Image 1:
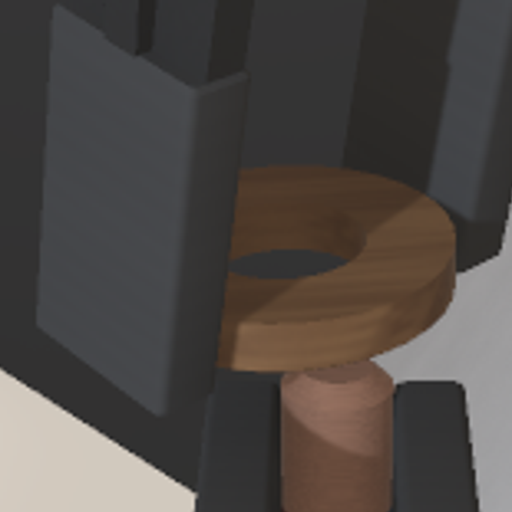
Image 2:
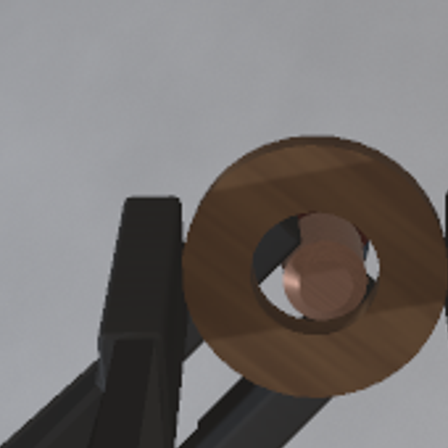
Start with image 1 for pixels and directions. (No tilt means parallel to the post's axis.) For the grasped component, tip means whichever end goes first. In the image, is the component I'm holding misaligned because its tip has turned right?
Yes
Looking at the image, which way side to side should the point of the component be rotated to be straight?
Left
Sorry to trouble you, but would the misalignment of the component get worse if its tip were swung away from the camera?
Yes
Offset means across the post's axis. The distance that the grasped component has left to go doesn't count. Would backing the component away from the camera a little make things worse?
Yes
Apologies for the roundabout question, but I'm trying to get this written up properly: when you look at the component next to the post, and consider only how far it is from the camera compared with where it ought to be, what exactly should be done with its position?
Move it closer to the camera
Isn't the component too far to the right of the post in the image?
No
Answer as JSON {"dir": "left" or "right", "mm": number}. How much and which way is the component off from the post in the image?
{"dir": "left", "mm": 5.0}
